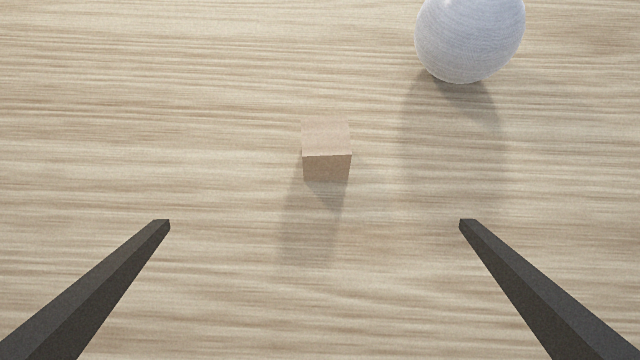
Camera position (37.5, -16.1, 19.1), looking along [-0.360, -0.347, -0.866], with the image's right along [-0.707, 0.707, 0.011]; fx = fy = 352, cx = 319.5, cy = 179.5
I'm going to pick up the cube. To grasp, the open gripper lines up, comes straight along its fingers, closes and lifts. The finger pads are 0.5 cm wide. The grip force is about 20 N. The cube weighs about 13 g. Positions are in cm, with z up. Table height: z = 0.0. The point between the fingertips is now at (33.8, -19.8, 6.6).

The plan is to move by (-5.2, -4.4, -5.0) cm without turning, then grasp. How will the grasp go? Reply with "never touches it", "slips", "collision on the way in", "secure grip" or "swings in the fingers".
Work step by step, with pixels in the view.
Open fingertips: (232, 151) and (416, 151)
Their height above the table: 1.7 cm
Way in: clear.
The fingers overlap it by 1.6 cm from their tips.
Width at the pads: 2.7 cm
Once gripped, the pads press on it head-on.
Weight: about 13 g
Center of mass: (325, 149)
The pads can hold that.
Answer: secure grip

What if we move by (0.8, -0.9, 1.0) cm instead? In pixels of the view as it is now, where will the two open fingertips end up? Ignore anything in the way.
(125, 210) and (435, 210)

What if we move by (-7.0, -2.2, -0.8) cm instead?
(273, 105) and (496, 106)

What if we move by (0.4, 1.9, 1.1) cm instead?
(180, 257) and (513, 255)

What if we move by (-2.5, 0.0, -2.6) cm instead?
(236, 210) and (469, 210)

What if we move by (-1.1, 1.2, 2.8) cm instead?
(188, 191) and (542, 190)

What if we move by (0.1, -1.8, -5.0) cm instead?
(182, 240) and (394, 239)
